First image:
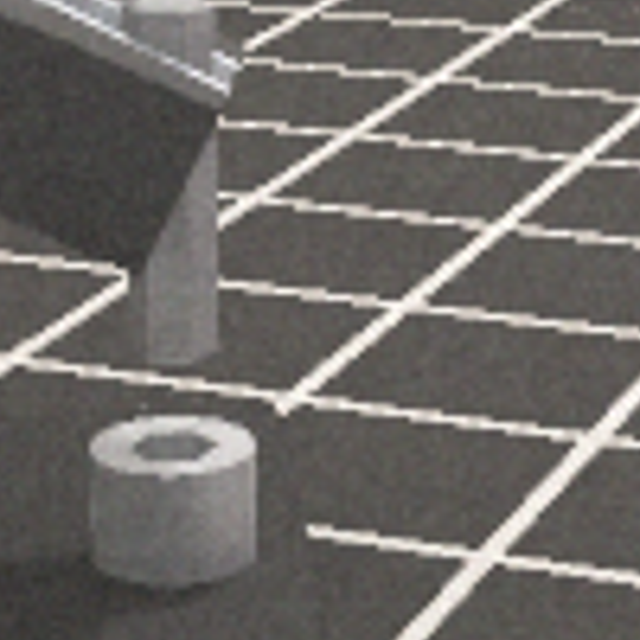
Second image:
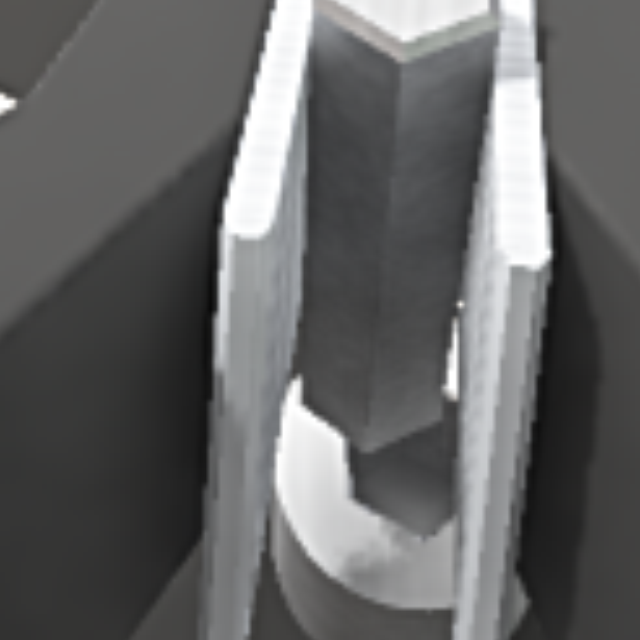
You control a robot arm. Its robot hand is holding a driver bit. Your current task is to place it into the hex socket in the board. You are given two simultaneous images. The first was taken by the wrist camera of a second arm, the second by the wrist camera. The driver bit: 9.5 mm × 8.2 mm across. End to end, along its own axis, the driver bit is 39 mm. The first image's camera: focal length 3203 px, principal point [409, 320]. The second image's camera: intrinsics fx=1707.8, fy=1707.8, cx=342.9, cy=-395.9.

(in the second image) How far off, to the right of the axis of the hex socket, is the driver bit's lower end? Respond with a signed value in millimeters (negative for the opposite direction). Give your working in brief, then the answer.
Tip at [372, 375], hex socket at [417, 453]
Gap along the axis ≈ 9.3 mm
Pushed straight in, it lands at [365, 445]
Its miss has a component of 51.7 px left
Scale that way ≈ 16.16 px/mm
Offset = 51.7 / 16.16 = 3.2 mm
Answer: -3.2
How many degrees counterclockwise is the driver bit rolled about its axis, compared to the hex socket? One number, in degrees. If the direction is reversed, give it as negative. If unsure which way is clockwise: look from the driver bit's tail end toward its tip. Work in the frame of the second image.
-9
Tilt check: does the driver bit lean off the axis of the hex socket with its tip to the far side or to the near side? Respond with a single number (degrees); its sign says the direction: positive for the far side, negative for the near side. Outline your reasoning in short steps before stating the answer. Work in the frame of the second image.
If it were straight, the driver bit would be seen about 25° from end-on
It's seen about 25° from end-on
Its tail end leans 25 - 25 = 0°
Answer: 0
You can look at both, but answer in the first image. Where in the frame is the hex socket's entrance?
[172, 445]
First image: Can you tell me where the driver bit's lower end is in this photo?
[175, 353]
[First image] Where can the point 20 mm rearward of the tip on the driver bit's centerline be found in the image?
[171, 173]
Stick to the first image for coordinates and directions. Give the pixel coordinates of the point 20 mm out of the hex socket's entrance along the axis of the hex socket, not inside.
[168, 267]
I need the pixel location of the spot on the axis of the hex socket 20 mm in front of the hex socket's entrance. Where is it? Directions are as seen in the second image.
[439, 291]
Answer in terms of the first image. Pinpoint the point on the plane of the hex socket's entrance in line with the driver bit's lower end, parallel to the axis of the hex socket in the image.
[176, 434]
